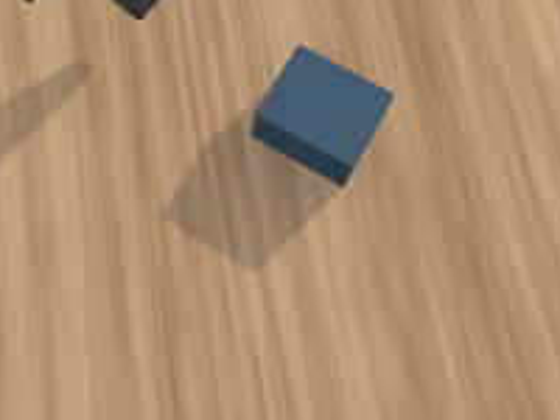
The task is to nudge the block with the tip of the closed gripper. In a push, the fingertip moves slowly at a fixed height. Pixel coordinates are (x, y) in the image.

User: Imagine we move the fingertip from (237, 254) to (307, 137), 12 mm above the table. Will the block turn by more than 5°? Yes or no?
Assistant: No
